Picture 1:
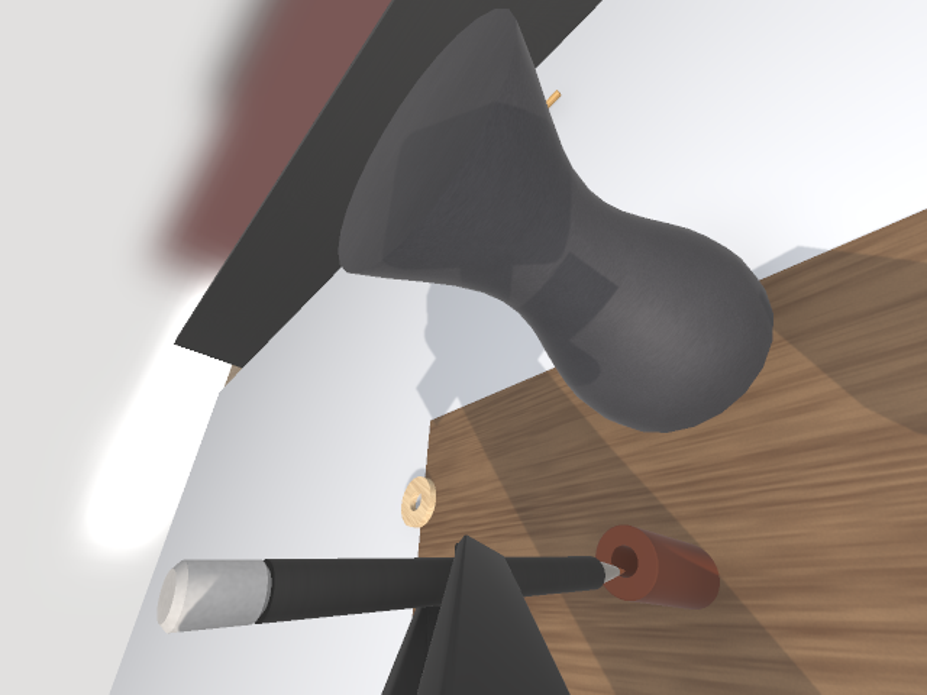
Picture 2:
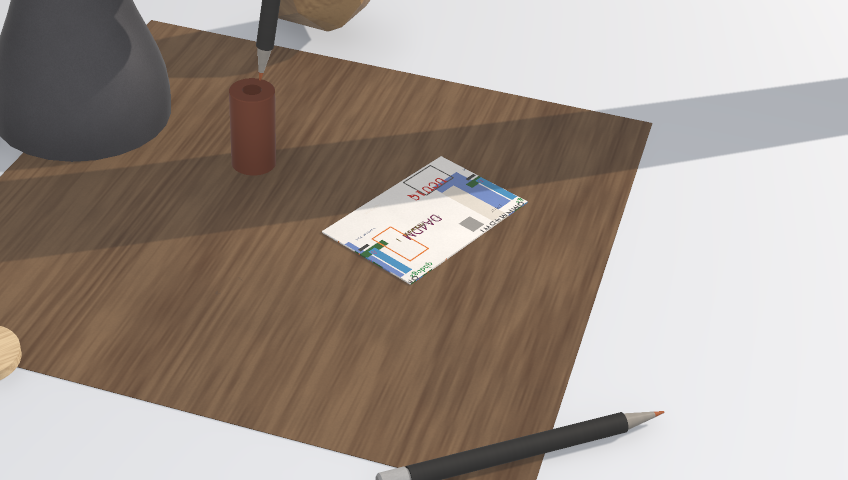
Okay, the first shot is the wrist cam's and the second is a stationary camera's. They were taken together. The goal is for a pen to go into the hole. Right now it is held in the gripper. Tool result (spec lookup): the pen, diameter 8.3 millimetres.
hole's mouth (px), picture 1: [624, 561]
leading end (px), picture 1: [623, 571]
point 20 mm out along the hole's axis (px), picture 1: [586, 552]
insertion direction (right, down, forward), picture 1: [0.75, 0.38, 0.54]
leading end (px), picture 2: [260, 80]
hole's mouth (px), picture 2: [251, 89]
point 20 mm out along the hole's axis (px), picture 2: [251, 52]
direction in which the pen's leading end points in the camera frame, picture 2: [-0.19, 0.79, 0.59]
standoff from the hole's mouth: 4.9 mm
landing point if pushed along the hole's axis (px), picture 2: [260, 88]
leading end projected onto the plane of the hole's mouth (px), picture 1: [632, 572]
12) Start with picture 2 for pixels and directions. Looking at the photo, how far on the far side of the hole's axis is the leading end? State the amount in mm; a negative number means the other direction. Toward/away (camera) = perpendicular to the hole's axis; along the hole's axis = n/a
0.7
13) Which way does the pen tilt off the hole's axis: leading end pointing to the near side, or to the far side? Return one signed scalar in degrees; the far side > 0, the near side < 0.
0
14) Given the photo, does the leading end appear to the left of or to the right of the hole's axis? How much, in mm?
right, 3.9 mm
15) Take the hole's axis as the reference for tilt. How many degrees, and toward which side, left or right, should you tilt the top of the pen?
8 degrees, left
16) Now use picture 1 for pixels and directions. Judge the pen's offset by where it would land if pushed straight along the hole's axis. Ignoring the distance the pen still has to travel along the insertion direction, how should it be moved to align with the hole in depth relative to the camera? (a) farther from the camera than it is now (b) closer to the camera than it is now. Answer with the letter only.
a
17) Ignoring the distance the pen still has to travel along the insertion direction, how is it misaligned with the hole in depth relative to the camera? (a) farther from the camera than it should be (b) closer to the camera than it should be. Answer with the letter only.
b
